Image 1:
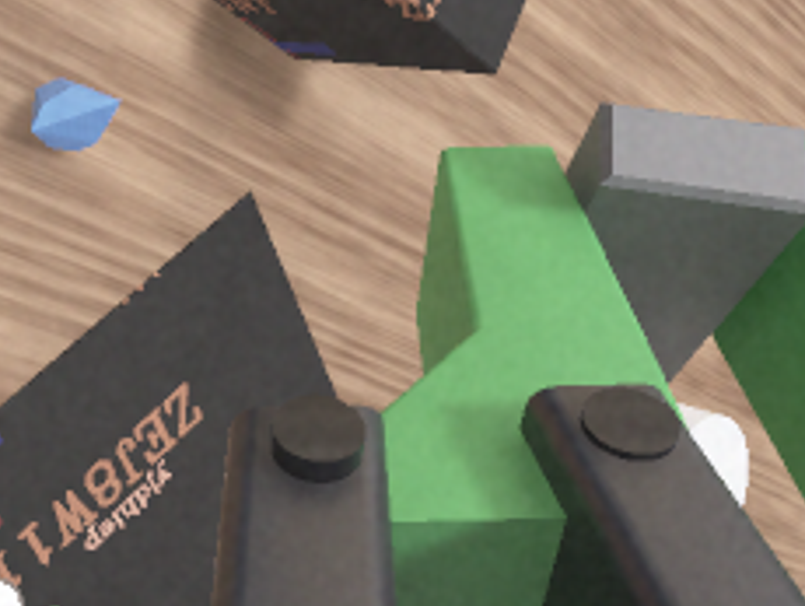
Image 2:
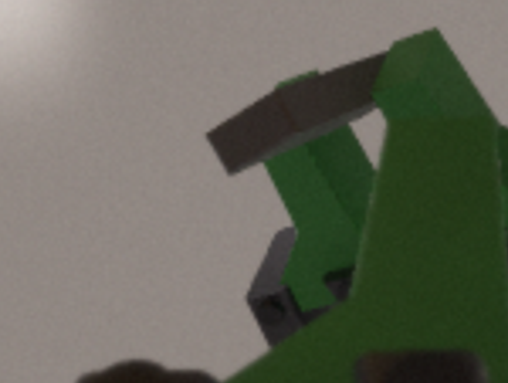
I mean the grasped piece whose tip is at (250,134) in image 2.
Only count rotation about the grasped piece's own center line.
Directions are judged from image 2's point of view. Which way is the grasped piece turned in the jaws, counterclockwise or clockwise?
Counterclockwise
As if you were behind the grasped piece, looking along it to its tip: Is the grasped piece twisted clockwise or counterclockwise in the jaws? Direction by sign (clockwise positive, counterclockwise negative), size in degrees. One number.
+12
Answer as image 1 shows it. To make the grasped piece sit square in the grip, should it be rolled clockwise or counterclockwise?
Counterclockwise
